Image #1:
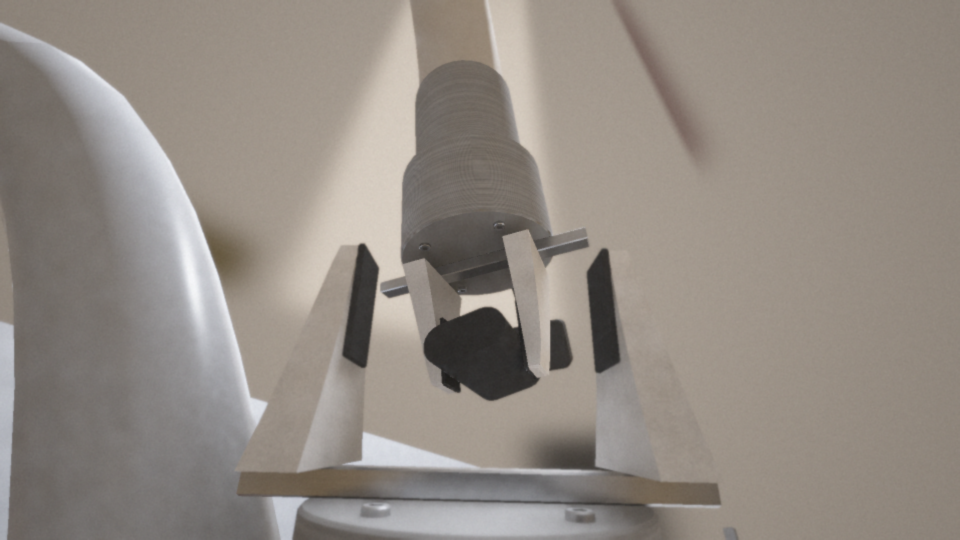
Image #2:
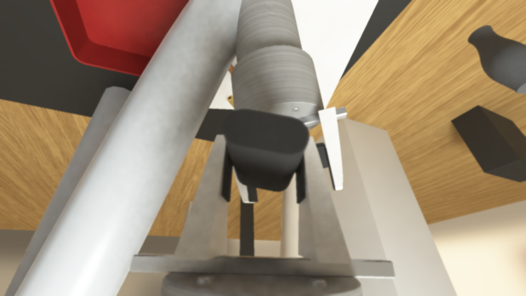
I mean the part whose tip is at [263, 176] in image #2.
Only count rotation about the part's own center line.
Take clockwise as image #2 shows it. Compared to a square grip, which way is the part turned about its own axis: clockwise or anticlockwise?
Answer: Clockwise
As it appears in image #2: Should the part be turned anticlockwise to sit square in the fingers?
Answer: Yes
